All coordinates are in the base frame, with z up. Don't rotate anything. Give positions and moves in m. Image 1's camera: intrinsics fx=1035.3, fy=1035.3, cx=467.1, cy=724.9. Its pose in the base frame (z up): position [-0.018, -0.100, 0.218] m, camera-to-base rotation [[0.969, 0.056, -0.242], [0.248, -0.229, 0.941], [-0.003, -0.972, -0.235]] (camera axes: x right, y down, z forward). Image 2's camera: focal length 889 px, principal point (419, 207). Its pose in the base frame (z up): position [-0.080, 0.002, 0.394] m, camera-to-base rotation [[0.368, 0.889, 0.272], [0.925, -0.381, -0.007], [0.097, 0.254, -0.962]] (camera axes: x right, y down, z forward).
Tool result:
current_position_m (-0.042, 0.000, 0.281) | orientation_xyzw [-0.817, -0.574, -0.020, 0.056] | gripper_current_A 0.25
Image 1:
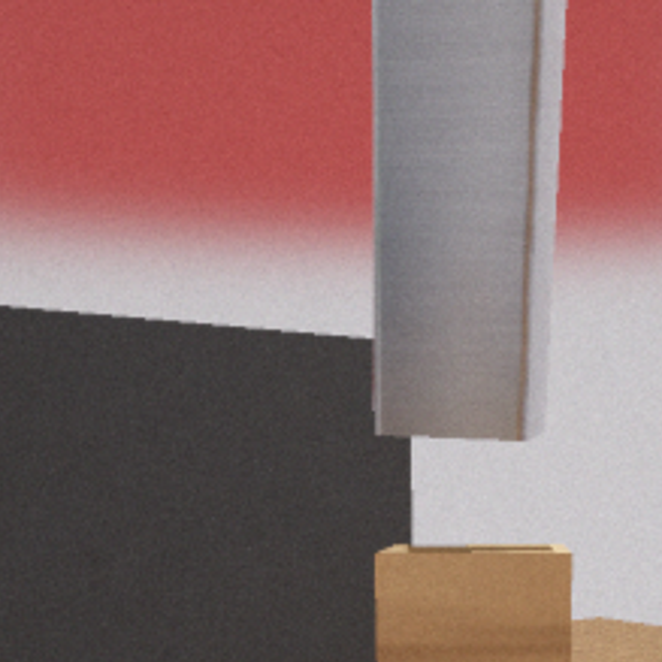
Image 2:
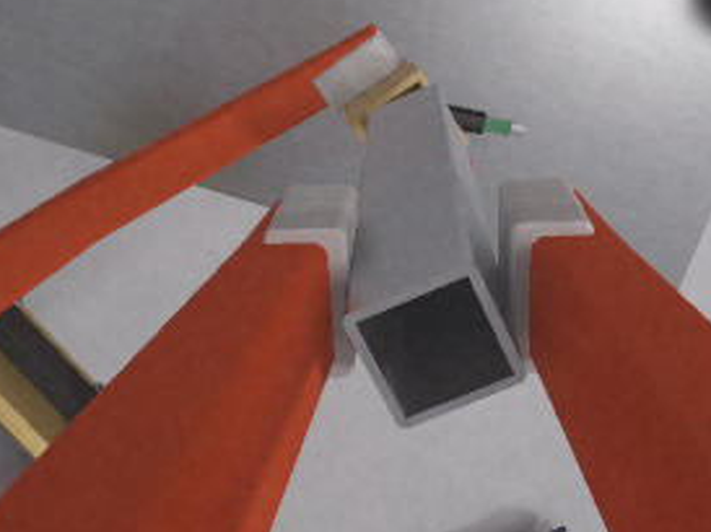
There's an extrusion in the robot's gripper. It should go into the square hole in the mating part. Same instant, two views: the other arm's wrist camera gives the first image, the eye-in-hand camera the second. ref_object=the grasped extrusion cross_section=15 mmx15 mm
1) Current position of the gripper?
(-0.042, 0.000, 0.281)
